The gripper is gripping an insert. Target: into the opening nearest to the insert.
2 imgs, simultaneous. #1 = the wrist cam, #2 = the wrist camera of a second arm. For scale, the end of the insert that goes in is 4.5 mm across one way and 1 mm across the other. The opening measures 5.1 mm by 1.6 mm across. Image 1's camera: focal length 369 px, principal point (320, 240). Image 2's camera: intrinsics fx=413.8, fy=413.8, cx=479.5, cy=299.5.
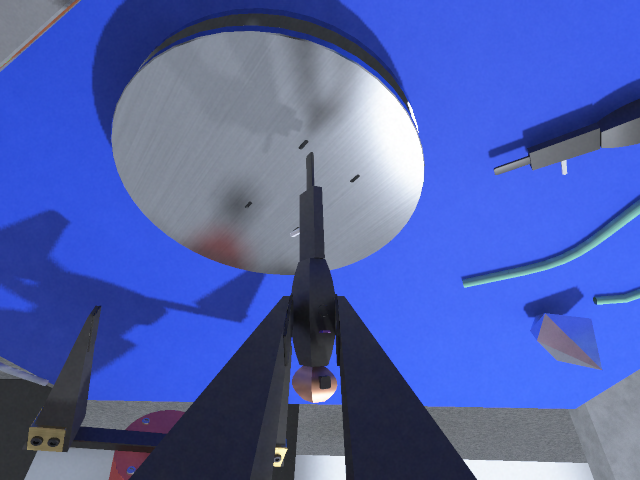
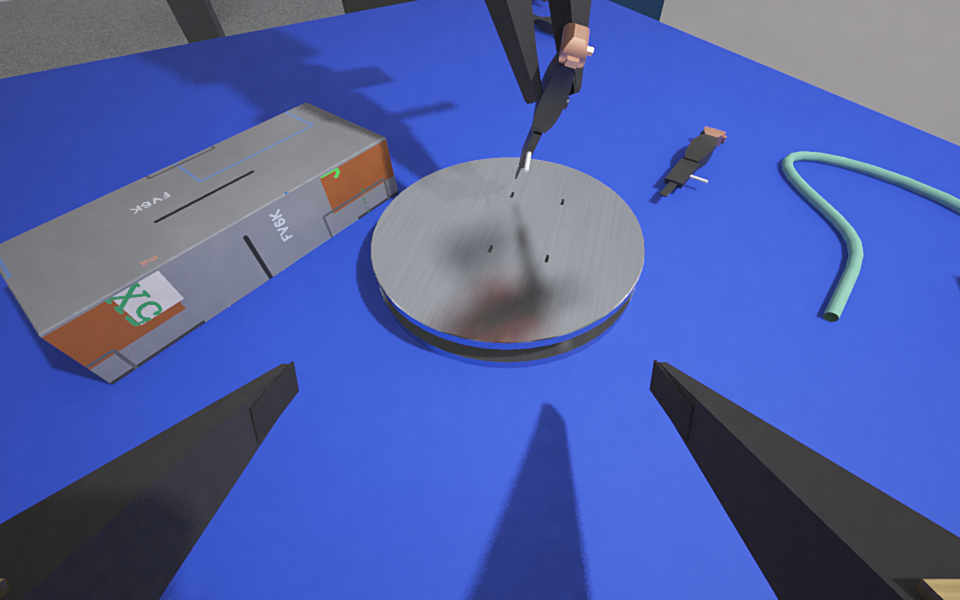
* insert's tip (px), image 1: (309, 154)
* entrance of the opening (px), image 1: (303, 144)
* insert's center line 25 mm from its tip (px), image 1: (311, 221)
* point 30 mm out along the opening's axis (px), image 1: (297, 200)
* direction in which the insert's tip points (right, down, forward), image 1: [-0.02, -0.97, 0.24]
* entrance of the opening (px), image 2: (512, 194)
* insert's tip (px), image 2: (515, 176)
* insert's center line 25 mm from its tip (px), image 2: (529, 144)
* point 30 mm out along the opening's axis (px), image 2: (513, 141)
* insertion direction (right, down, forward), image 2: [0.04, 0.64, 0.77]
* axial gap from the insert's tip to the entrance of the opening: 8.9 mm
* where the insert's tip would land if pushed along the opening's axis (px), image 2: (515, 190)
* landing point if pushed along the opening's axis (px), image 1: (311, 139)
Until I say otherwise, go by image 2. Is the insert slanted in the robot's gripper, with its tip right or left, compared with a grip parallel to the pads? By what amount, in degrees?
1° left
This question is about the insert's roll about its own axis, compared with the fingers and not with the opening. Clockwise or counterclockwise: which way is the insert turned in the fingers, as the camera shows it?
clockwise
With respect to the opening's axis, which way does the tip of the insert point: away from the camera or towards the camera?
away
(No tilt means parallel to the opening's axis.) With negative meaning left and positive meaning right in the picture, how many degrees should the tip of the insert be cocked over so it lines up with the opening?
14°
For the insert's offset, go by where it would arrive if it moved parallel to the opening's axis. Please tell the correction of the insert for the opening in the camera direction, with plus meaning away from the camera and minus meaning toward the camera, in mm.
-3.5 mm
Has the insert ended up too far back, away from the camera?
Yes
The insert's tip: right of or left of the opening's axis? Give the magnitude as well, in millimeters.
1.6 mm right
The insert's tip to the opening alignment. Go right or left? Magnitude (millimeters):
1.6 mm left
